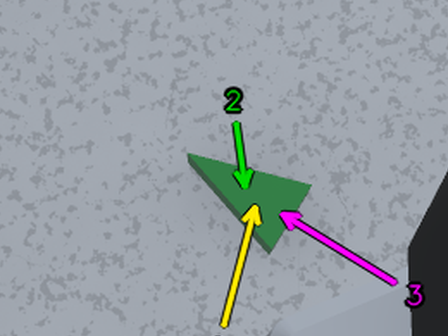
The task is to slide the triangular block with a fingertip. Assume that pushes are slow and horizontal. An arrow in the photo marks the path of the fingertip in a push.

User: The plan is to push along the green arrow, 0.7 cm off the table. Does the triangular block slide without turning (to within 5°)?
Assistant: No
